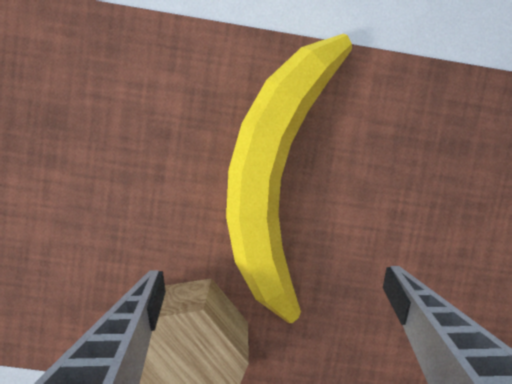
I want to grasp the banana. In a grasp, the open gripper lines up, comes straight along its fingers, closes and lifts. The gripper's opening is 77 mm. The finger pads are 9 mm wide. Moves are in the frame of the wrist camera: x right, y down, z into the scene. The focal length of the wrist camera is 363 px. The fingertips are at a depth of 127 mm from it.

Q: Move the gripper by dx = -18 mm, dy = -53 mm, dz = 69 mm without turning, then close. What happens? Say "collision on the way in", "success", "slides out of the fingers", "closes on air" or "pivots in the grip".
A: success

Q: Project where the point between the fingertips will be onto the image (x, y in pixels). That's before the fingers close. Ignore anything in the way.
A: [235, 149]
